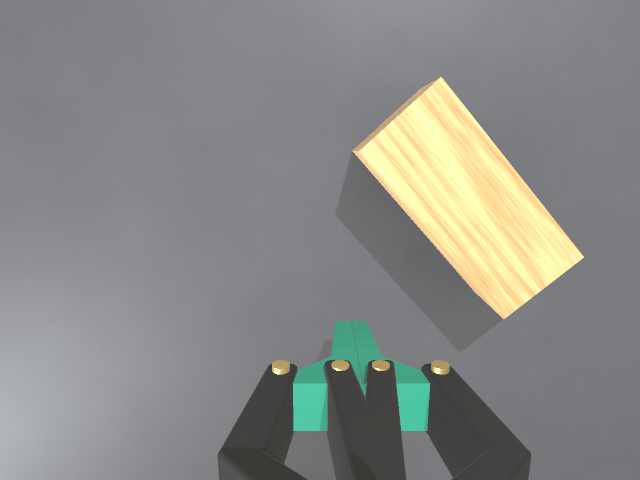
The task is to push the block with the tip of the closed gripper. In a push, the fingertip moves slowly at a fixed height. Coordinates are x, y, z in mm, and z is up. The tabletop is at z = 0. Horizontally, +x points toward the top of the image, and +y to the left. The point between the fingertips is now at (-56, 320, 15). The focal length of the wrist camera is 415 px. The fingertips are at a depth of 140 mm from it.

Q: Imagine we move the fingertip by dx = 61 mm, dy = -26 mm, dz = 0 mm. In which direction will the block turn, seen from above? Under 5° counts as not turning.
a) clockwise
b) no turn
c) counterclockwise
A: a

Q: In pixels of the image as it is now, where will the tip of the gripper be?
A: (440, 154)

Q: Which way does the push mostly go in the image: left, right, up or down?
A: up

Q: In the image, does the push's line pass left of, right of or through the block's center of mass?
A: Left of it
